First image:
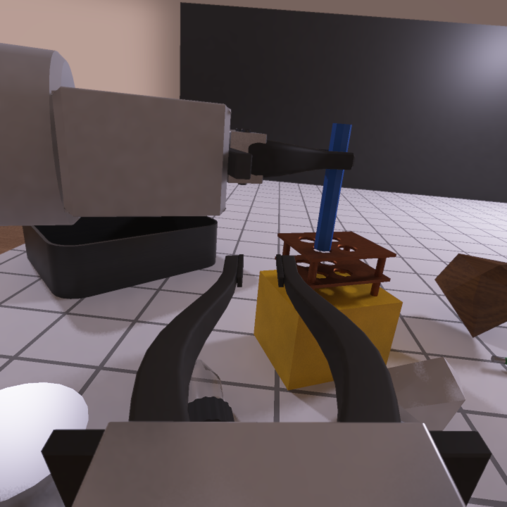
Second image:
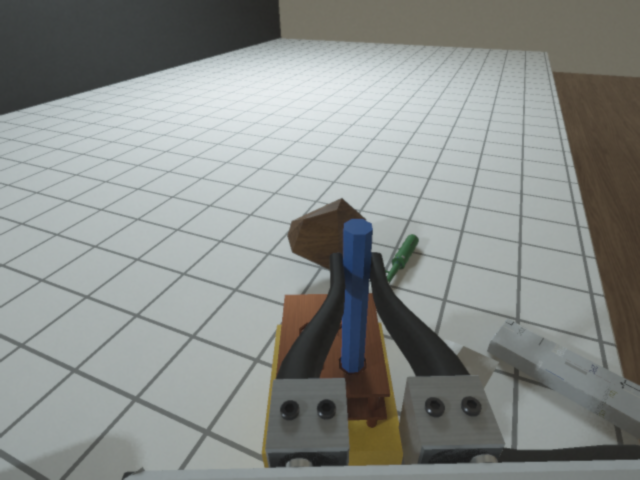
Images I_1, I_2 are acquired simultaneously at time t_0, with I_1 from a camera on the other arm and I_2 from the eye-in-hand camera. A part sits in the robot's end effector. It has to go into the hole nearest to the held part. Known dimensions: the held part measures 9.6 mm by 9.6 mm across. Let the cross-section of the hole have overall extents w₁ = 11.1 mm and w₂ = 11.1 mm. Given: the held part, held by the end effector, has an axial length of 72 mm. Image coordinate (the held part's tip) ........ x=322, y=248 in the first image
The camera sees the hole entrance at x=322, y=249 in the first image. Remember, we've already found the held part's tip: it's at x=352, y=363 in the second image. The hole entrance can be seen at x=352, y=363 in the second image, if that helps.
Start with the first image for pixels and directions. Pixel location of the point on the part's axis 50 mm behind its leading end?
x=335, y=165
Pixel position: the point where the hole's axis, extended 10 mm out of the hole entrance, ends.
x=324, y=233
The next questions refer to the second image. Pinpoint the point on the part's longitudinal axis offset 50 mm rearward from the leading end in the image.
x=356, y=276
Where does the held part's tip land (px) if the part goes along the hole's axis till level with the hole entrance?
x=352, y=363
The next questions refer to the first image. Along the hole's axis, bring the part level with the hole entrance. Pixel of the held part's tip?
x=322, y=249
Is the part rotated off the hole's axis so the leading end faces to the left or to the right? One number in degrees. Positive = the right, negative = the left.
0
